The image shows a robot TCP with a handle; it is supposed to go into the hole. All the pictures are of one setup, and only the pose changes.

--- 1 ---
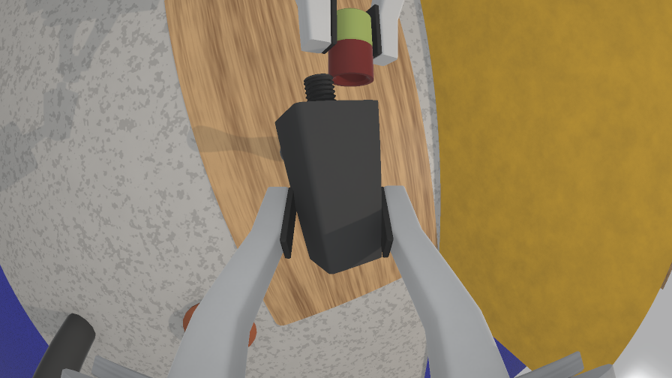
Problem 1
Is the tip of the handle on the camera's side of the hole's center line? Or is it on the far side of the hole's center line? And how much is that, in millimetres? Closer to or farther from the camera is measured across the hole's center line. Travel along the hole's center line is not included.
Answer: Camera's side, 5.1 mm
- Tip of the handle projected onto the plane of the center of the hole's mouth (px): (318, 75)
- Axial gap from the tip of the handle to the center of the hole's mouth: 1.0 mm

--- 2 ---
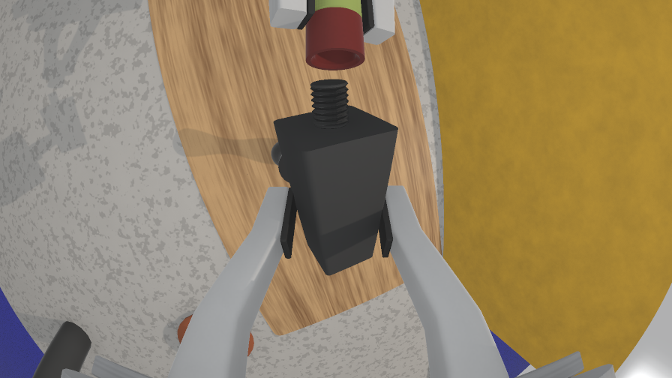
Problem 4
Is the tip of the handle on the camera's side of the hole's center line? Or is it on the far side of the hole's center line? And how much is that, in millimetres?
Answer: Camera's side, 1.6 mm
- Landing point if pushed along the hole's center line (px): (328, 58)
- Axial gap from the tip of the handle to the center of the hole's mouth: 6.9 mm

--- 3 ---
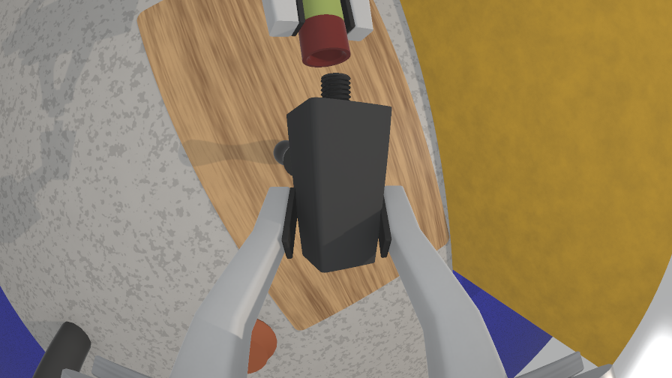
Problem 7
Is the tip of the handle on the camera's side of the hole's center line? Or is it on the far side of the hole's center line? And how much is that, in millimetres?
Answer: Far side, 3.0 mm
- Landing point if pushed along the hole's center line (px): (332, 60)
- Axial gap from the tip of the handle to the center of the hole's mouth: 6.3 mm

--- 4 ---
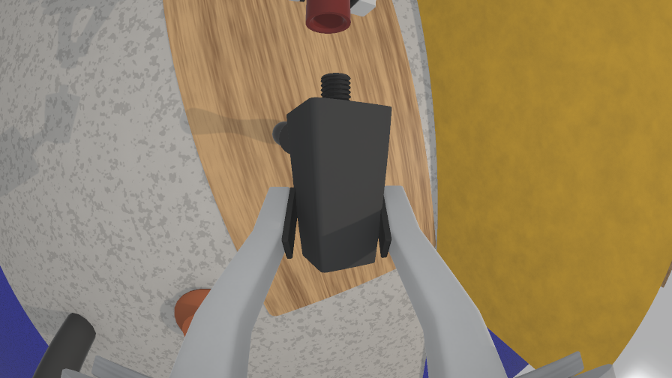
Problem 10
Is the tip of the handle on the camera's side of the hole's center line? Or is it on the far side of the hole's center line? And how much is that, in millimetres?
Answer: Camera's side, 0.1 mm
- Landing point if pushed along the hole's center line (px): (335, 23)
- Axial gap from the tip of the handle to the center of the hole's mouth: 21.4 mm

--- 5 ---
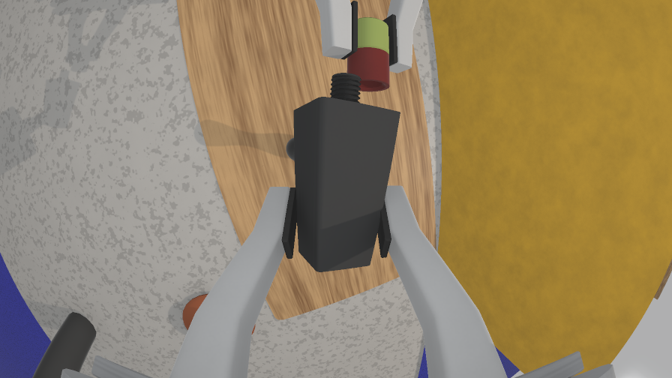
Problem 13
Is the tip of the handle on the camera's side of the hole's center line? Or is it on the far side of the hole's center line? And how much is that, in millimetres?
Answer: Camera's side, 11.6 mm
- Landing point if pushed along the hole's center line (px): (346, 75)
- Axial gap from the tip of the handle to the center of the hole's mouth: 0.7 mm

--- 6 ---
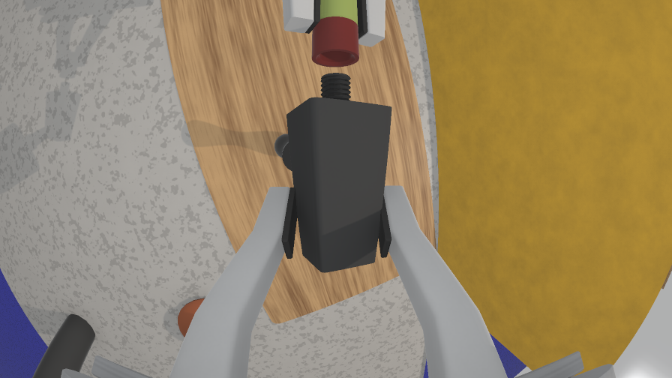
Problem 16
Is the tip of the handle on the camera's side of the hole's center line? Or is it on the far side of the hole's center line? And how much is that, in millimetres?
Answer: 0.0 mm
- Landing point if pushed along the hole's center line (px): (335, 58)
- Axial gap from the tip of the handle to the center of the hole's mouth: 6.9 mm

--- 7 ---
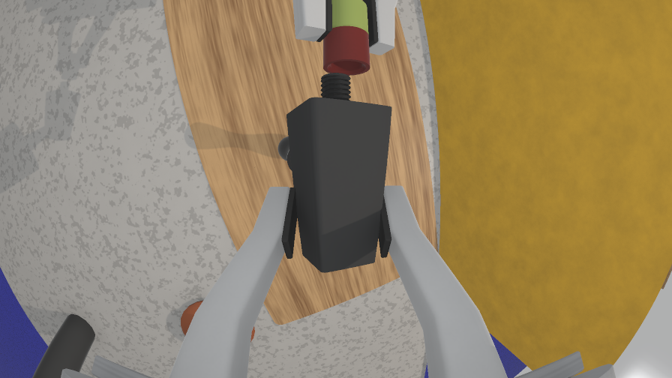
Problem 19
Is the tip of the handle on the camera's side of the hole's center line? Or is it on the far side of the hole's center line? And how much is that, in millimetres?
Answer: Camera's side, 1.7 mm
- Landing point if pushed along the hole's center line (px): (335, 66)
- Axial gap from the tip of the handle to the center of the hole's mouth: 4.0 mm

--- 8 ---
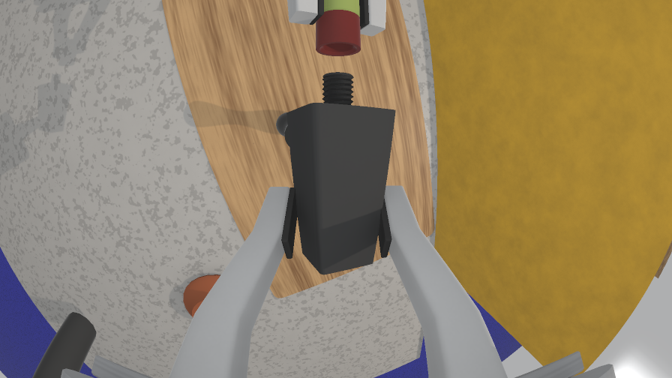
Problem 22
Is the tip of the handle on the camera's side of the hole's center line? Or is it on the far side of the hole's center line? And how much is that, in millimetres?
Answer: Camera's side, 8.3 mm
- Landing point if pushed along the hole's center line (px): (337, 41)
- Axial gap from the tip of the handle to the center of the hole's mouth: 12.0 mm
